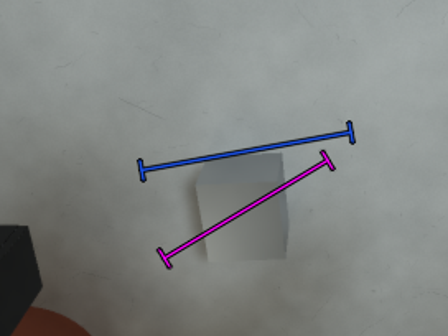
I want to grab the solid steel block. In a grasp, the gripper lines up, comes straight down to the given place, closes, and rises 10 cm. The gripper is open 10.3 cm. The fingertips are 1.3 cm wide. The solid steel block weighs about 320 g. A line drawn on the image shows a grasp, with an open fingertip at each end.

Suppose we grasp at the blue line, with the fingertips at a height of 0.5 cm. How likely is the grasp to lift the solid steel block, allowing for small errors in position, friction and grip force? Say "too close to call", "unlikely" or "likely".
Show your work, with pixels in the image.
Open fingertips: (141, 170) and (350, 132)
Way in: clear.
The fingers overlap it by 2.2 cm from their tips.
They meet a corner or a slope.
That's too steep for friction to hold.
Answer: unlikely
